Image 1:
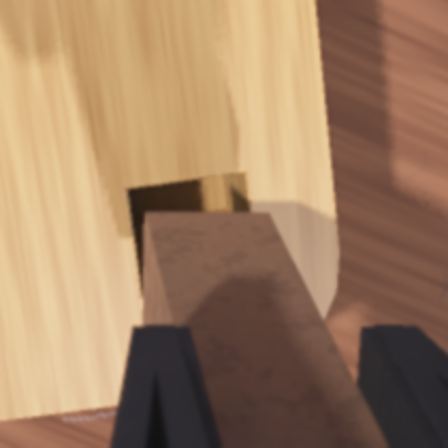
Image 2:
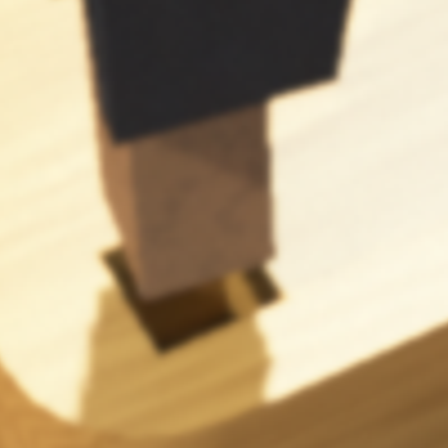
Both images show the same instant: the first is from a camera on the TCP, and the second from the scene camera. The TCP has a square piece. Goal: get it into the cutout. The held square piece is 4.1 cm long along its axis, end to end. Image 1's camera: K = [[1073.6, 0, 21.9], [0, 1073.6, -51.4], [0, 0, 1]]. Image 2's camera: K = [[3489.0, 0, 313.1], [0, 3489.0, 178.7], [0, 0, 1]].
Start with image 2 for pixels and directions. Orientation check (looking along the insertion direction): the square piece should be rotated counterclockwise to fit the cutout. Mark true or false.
True

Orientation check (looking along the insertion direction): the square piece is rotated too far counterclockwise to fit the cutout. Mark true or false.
False

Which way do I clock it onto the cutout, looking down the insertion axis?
Counterclockwise
